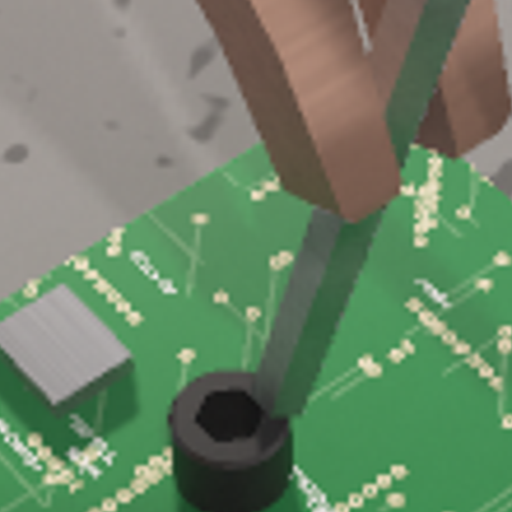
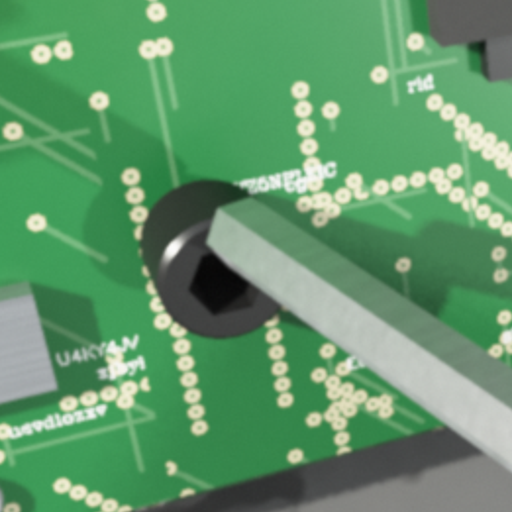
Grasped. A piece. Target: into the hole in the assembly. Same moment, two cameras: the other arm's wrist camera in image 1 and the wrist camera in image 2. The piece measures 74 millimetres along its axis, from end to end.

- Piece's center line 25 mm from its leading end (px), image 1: [339, 238]
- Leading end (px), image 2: [237, 229]

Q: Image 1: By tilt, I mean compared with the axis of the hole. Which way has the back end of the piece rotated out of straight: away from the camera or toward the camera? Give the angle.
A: Toward the camera, 13°

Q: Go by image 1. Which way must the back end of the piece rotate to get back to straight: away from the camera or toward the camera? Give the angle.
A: Away from the camera, 13°

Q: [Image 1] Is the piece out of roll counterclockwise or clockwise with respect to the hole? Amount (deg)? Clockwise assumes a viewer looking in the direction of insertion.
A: 0 degrees

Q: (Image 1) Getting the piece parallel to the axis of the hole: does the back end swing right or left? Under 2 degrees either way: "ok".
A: Left

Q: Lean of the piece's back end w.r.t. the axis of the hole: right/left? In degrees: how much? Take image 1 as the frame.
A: 9 degrees right

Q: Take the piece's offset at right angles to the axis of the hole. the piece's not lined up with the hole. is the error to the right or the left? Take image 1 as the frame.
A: to the right

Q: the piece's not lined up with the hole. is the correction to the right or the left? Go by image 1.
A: to the left
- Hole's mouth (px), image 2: [227, 281]
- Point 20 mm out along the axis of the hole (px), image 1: [221, 243]

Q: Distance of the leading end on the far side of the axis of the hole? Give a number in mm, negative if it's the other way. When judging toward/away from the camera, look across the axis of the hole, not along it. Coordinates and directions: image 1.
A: +1.4

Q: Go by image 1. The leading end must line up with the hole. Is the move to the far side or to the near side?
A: Near side
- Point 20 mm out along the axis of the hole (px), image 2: [303, 428]
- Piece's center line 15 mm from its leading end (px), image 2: [358, 313]
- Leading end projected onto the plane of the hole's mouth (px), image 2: [235, 225]
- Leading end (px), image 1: [280, 392]
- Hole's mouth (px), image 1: [229, 415]
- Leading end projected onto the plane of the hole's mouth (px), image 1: [280, 398]
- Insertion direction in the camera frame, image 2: [-0.42, -0.48, 0.77]
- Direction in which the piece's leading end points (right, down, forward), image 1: [-0.11, 0.44, 0.89]
